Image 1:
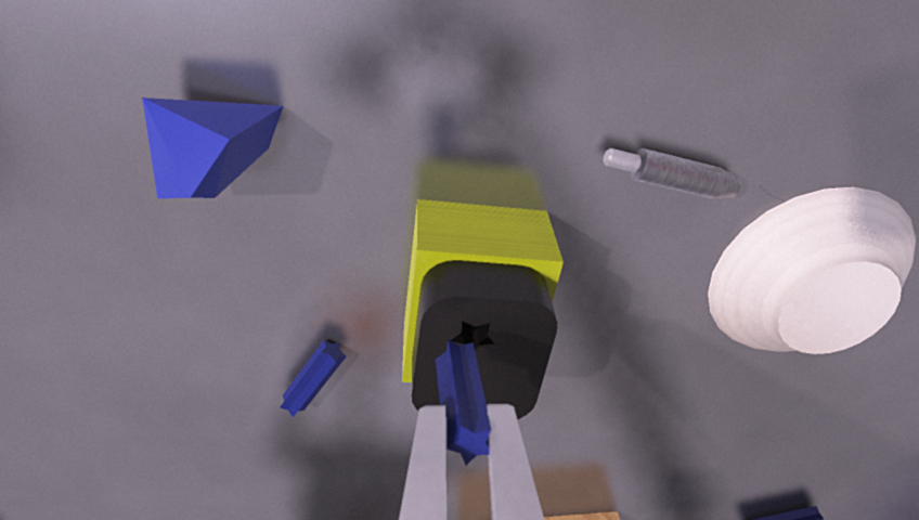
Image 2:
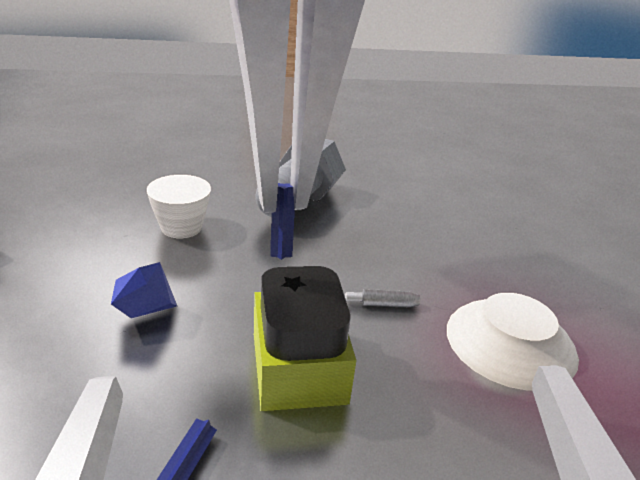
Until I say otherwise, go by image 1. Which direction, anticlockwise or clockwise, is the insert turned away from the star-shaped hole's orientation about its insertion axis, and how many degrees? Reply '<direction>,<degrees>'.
clockwise,5

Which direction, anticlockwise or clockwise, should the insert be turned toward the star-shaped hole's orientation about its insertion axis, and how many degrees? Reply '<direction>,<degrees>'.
anticlockwise,5

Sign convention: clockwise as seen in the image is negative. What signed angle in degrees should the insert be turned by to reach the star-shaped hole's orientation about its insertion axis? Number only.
5

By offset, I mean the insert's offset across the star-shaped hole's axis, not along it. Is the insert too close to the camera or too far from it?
Too close

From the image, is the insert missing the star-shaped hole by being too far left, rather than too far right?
Yes

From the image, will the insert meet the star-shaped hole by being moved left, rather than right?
No

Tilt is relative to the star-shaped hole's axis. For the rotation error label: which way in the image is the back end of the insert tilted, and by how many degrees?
Right, 3°

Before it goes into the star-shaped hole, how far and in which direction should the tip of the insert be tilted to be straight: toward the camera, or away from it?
11° toward the camera

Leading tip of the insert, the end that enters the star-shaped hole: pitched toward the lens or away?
Away

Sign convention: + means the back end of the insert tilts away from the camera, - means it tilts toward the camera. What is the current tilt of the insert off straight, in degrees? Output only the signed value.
-11
